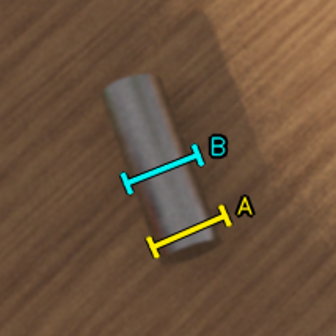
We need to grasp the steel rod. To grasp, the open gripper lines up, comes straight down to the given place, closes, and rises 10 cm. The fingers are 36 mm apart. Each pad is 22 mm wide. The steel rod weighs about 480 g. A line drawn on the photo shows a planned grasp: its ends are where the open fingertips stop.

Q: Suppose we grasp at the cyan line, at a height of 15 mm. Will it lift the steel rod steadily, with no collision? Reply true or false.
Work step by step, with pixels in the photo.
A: Open fingertips: (126, 183) and (197, 155)
Way in: clear.
The fingers overlap it by 15 mm from their tips.
Width at the pads: 29 mm
Once gripped, the pads press on it about 5° from head-on.
Weight: about 480 g
Center of mass: (161, 169), 0 mm horizontally from the middle of where it's gripped
The pads can hold that.
Answer: true
